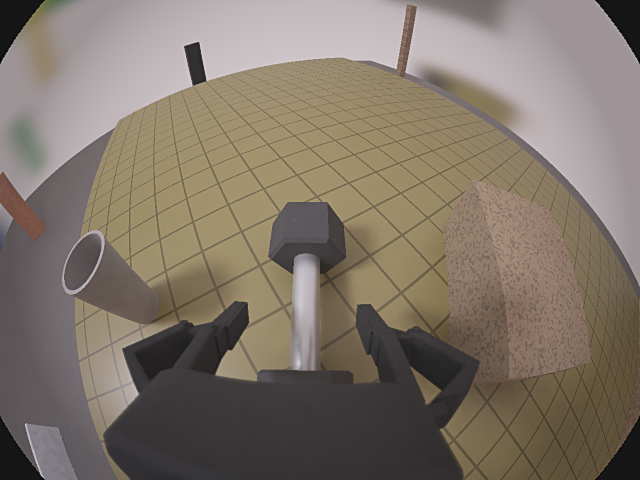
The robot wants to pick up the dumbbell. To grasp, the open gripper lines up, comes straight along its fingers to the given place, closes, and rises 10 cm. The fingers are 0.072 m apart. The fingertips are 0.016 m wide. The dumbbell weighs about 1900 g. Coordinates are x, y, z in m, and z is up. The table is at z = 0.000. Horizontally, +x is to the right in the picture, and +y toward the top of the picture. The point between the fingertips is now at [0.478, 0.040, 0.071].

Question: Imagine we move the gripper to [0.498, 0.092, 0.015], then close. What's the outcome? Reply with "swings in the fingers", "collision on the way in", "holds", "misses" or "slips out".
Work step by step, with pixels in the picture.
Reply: Open fingertips: [289, 278] and [362, 279]
Their height above the table: 0.015 m
Way in: clear.
The fingers overlap it by 0.044 m from their tips.
Width at the pads: 0.026 m
Once gripped, the pads press on it about 10° from head-on.
Weight: about 1900 g
Center of mass: [305, 311]
That's more twist than the pads can resist.
Answer: swings in the fingers

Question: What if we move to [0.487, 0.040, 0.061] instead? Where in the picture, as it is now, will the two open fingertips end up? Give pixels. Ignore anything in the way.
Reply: [263, 317] and [365, 318]

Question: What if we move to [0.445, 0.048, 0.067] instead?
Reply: [208, 300] and [305, 306]

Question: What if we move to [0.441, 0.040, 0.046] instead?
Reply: [213, 317] and [301, 323]

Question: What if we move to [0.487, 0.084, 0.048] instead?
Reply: [271, 270] and [357, 271]

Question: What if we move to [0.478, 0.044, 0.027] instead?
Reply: [262, 322] and [347, 324]

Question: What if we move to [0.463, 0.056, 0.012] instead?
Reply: [251, 313] and [327, 316]

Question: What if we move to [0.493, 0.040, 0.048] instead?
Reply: [275, 322] and [369, 322]

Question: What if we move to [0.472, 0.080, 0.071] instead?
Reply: [247, 261] and [343, 262]
